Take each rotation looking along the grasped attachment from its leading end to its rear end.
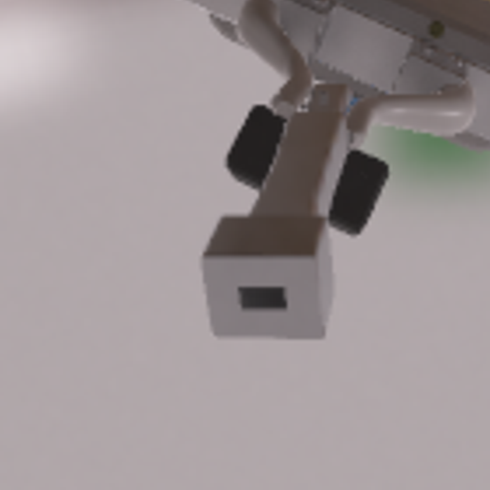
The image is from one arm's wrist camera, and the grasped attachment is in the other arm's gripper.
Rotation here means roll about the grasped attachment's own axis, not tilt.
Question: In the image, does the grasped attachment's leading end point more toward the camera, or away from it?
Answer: Toward
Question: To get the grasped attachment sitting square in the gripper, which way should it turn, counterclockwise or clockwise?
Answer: Clockwise
